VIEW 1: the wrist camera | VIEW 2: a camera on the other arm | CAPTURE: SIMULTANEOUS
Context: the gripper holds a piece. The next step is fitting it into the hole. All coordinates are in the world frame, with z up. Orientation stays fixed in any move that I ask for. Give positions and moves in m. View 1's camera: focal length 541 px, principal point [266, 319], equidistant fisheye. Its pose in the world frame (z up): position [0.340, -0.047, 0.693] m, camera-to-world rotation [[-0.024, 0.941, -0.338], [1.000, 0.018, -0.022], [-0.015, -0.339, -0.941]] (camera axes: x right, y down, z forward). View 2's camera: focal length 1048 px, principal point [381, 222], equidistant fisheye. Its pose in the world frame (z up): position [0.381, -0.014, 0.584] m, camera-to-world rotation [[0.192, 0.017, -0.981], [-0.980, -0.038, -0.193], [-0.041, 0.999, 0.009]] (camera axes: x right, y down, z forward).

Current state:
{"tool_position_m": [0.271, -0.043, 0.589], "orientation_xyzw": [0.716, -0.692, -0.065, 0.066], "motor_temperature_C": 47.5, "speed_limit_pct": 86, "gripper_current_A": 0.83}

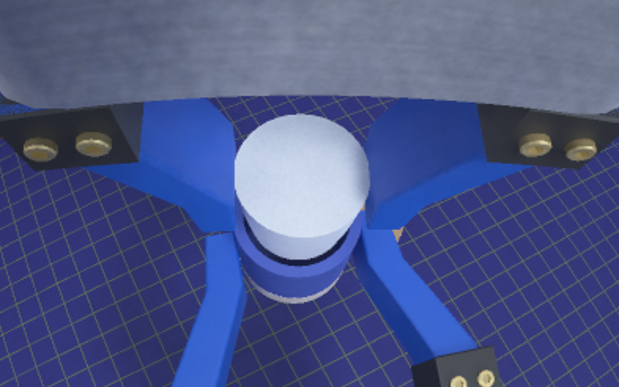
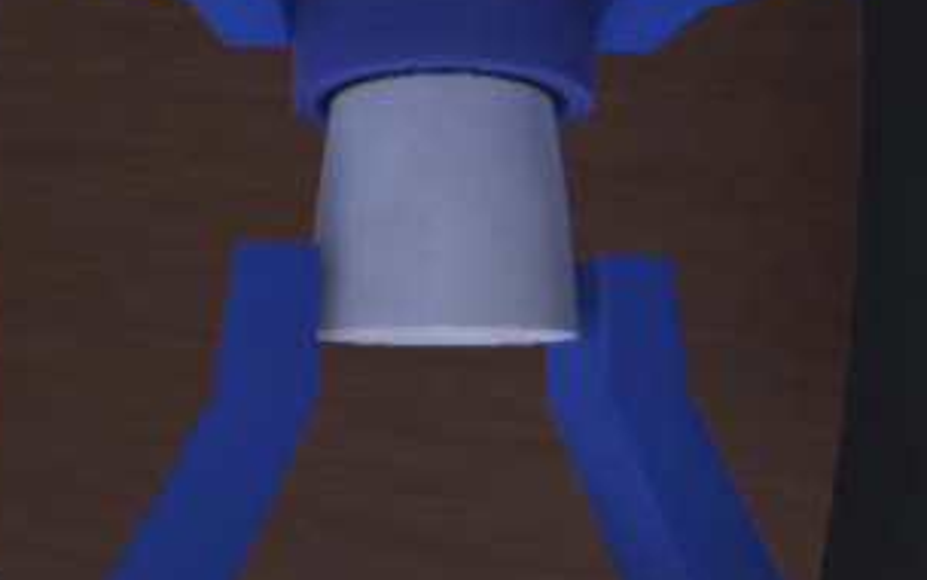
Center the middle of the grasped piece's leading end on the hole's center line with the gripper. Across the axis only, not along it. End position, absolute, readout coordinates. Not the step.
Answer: [0.271, -0.043, 0.589]
